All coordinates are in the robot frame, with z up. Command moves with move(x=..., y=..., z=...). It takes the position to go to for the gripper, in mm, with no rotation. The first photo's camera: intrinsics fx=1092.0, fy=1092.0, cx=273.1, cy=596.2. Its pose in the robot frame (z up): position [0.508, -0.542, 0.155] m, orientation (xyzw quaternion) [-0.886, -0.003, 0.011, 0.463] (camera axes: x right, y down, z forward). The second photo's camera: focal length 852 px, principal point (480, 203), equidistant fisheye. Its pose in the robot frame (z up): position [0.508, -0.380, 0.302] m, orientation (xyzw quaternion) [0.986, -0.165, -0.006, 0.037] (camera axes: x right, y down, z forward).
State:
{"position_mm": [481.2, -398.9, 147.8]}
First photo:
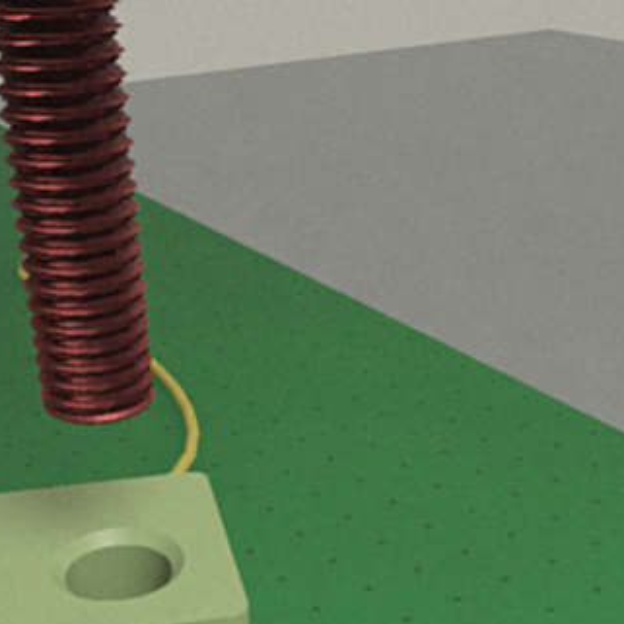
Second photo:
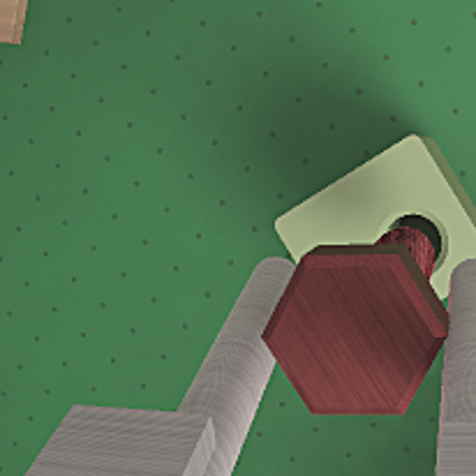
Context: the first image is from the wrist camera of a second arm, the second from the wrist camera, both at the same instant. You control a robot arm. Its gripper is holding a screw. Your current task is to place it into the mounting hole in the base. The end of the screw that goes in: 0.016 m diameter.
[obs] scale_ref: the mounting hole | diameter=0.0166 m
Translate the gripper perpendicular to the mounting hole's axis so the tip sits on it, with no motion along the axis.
move(x=481.1, y=-398.7, z=147.8)
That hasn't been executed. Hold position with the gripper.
move(x=481.2, y=-398.9, z=147.8)
